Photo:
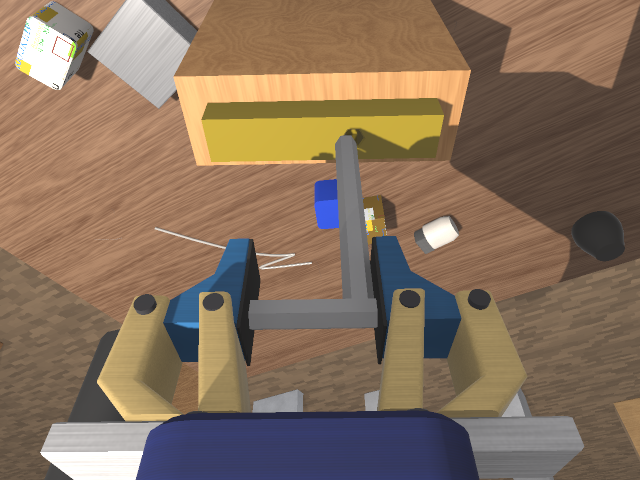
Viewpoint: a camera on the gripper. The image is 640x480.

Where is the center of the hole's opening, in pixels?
(353, 138)
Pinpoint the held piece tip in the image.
(345, 143)
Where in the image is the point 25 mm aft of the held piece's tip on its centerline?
(349, 184)
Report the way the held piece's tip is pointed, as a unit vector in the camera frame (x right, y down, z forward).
[0.00, -0.71, 0.71]
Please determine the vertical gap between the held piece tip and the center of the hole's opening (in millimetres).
8
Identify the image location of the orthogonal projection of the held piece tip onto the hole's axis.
(354, 150)
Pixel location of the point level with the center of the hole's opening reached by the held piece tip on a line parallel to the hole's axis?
(344, 131)
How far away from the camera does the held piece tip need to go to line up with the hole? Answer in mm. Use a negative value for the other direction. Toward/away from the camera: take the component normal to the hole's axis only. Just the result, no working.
4
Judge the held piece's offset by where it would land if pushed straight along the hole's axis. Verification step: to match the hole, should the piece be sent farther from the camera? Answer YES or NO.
YES
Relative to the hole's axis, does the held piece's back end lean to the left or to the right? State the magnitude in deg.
0.0 deg
